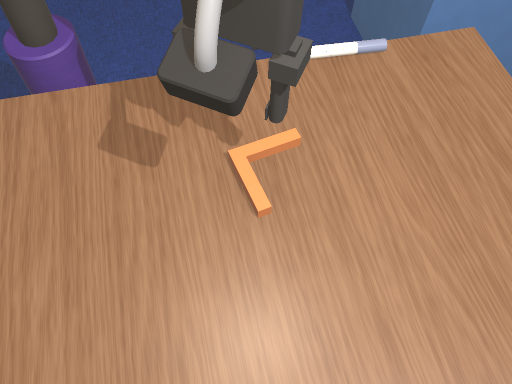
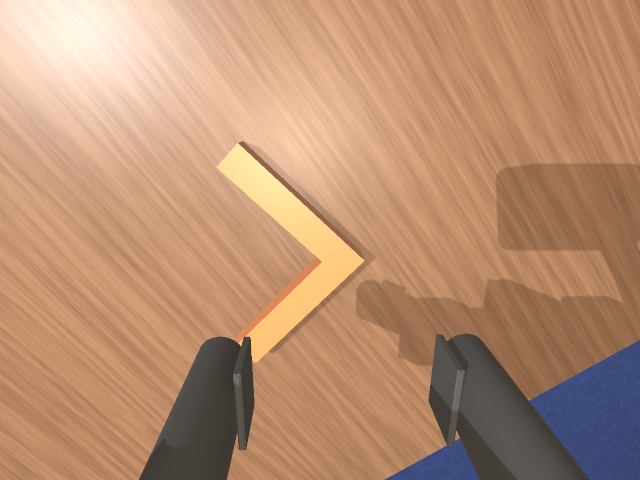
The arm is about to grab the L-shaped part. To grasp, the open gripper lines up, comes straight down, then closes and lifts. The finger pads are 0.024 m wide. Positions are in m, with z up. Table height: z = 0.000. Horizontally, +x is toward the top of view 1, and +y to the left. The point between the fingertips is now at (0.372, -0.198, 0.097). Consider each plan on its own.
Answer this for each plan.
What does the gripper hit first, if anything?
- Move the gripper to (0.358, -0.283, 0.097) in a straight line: Nothing
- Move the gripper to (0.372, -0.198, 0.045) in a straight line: Nothing
